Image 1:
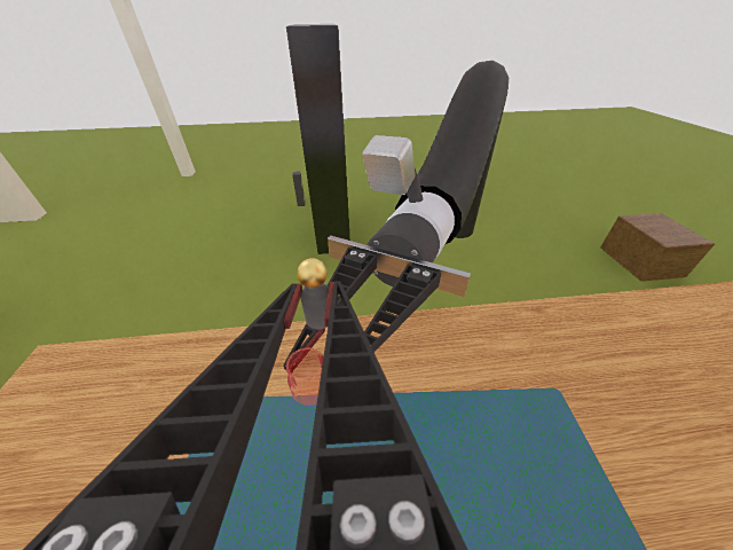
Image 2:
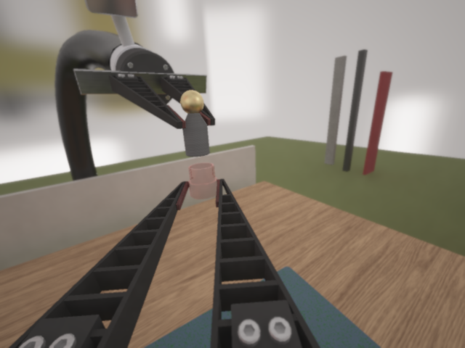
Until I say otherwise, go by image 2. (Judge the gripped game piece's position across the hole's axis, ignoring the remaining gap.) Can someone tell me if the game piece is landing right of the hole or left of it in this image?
It's landing left of it.
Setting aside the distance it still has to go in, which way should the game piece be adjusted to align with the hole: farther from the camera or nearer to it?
Farther
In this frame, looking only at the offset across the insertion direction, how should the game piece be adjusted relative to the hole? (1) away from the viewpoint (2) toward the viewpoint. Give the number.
1
